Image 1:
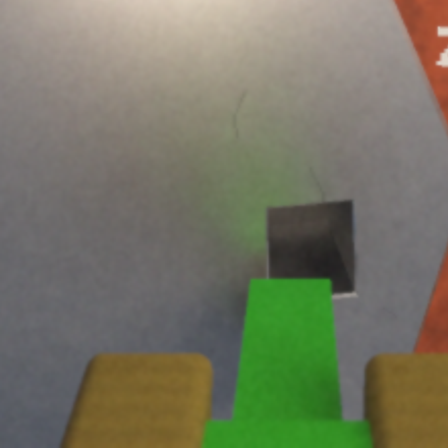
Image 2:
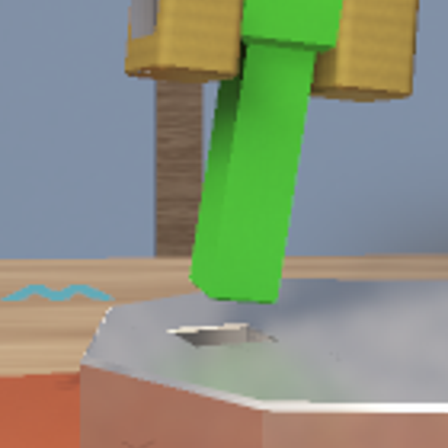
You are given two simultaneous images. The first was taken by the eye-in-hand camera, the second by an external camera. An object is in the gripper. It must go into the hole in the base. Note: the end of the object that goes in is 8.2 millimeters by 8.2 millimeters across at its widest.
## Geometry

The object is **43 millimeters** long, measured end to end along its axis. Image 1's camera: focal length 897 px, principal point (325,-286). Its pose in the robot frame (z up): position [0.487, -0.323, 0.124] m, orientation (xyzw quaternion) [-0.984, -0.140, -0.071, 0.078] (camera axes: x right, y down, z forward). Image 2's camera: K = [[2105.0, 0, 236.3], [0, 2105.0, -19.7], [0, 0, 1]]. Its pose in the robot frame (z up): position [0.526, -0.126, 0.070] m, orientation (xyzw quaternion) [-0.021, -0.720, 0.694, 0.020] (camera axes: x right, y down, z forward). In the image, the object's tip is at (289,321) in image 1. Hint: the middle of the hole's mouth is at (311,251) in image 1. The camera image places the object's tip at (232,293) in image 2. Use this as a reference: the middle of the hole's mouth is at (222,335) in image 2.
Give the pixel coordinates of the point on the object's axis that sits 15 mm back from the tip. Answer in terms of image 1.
(288,398)
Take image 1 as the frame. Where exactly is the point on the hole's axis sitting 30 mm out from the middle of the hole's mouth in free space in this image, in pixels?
(370,431)
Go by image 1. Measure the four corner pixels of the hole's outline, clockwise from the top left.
(268,209), (353,201), (355,293), (269,303)
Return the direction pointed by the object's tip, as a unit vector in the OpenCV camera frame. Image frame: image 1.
[-0.03, 0.22, 0.97]
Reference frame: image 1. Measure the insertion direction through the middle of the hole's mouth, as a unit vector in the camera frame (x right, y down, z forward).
[-0.16, 0.13, 0.98]
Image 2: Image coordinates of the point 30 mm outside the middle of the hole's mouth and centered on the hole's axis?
(222,70)
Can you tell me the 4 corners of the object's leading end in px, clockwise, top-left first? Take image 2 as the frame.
(193,283), (252,287), (271,304), (211,299)
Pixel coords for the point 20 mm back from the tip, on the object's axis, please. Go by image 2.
(258,124)
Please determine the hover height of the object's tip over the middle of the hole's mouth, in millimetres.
4
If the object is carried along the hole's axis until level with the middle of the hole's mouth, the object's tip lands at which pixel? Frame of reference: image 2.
(232,325)
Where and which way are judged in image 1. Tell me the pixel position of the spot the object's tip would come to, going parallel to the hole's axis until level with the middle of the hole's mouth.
(285,303)
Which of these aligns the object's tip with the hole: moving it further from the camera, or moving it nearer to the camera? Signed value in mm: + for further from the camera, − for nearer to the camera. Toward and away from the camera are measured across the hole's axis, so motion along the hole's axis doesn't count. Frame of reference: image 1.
-4
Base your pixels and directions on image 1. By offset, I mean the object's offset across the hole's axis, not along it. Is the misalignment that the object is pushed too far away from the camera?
Yes
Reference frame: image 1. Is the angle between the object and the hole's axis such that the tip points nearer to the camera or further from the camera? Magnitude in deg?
7 degrees further
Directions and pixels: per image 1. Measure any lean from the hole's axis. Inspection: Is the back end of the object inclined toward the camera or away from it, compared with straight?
The back end is inclined 7° toward the camera.
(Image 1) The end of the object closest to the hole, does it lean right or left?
It leans right.
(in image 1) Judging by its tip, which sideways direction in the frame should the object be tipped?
Left
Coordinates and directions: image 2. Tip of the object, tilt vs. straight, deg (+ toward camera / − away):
-2°
